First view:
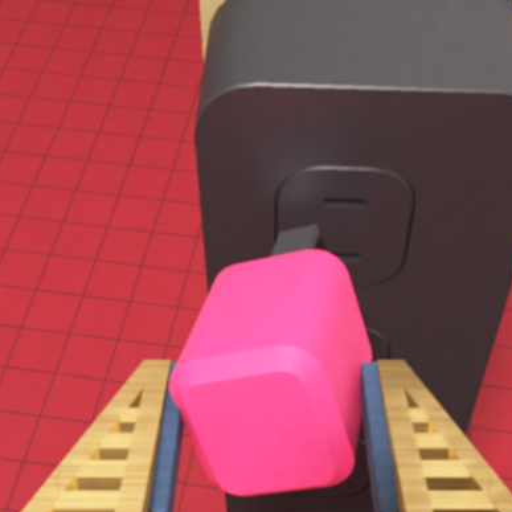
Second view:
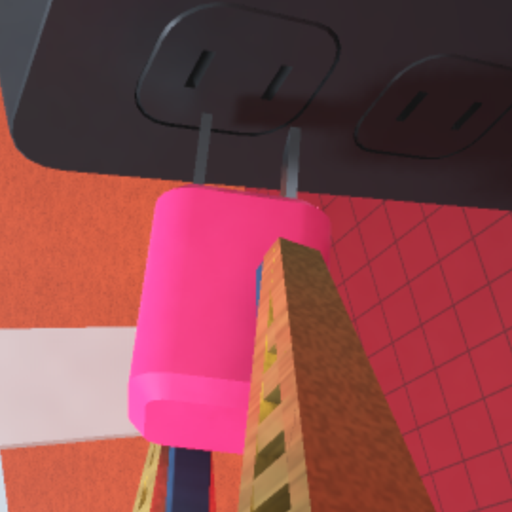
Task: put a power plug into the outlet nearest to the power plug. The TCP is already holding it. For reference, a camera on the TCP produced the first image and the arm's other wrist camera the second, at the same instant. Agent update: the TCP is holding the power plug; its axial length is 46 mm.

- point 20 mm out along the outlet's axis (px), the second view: [279, 190]
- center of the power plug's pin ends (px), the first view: [310, 264]
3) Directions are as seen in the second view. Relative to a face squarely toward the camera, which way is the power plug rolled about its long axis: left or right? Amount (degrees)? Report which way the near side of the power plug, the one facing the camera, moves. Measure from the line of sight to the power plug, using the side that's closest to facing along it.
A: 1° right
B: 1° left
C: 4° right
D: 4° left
C
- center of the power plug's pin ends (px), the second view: [248, 133]
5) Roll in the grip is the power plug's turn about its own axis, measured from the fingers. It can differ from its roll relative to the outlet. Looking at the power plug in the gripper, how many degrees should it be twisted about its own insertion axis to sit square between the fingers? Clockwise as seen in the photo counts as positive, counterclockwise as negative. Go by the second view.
18°
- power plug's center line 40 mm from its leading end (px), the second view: [224, 385]
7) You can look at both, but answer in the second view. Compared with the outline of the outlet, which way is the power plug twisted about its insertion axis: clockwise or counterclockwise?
It's twisted counterclockwise.
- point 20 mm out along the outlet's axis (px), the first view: [341, 324]
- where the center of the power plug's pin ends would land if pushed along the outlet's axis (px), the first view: [311, 240]
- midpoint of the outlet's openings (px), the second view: [239, 76]
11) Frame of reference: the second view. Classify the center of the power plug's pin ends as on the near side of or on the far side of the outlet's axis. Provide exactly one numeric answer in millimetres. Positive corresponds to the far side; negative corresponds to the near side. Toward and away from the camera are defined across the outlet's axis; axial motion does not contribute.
+6
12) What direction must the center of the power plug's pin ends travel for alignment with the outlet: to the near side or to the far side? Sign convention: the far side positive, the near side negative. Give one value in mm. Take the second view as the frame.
-6
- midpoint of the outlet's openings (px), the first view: [342, 231]
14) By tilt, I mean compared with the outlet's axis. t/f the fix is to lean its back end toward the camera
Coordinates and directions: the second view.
false
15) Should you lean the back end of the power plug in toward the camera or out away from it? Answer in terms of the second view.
away
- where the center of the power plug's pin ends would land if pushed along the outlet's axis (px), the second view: [238, 104]
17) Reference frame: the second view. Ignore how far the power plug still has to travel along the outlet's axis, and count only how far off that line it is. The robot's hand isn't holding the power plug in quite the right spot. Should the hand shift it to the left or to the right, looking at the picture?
It should shift it to the right.
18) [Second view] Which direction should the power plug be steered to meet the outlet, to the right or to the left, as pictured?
It should be steered to the right.
